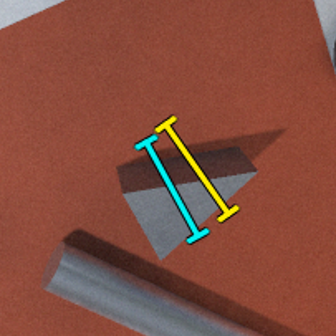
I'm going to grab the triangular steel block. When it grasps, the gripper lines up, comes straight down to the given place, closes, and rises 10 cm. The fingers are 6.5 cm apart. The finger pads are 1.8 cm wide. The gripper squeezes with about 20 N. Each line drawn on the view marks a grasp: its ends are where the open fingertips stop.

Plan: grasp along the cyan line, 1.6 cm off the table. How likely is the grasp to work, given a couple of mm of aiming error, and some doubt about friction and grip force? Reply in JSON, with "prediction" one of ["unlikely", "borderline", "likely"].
{"prediction": "likely"}
